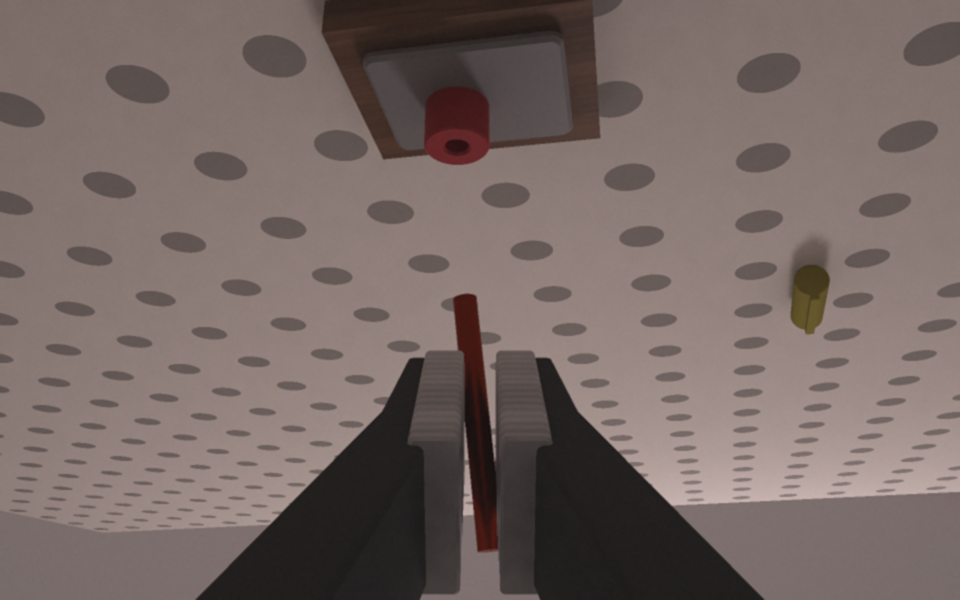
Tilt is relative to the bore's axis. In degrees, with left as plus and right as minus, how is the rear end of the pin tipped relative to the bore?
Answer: -6°

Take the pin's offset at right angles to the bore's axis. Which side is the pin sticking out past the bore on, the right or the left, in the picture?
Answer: right

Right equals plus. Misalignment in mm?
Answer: 1.9 mm

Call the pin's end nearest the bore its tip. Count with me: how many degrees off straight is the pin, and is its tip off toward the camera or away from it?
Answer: 2 degrees, toward the camera.

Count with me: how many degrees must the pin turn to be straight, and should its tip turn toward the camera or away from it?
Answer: 2 degrees, away from the camera.

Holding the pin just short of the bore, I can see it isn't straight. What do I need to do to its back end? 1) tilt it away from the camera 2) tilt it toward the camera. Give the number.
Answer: 2
